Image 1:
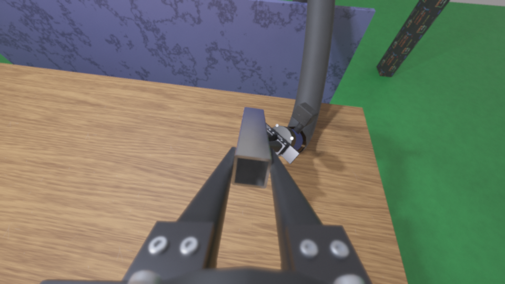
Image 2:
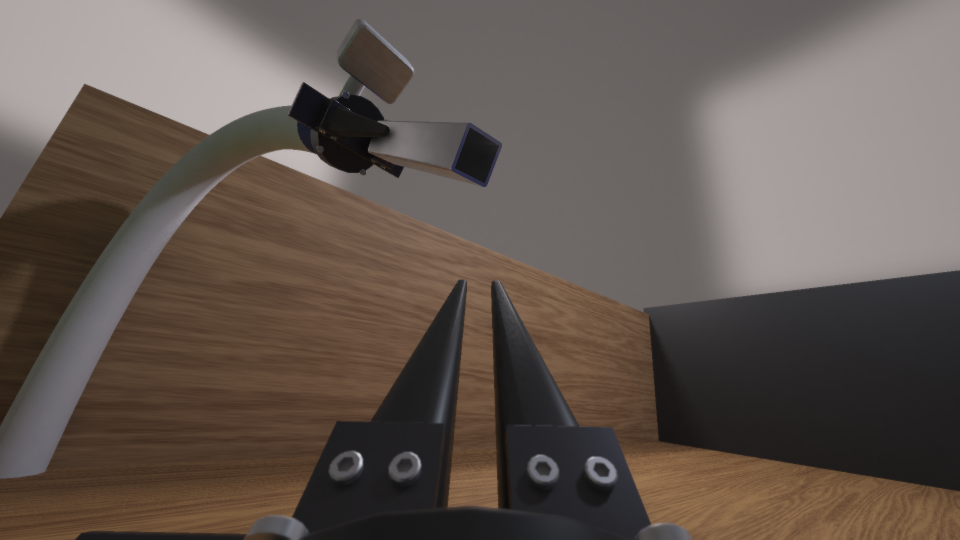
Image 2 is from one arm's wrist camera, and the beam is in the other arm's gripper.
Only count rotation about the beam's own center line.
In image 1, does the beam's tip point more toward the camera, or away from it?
away
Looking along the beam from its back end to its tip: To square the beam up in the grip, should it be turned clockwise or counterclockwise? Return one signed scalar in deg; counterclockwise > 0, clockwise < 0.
6
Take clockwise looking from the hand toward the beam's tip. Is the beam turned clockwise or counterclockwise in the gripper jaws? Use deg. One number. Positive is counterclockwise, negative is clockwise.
-6
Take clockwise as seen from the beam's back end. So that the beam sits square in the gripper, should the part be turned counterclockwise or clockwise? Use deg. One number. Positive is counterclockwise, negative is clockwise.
6
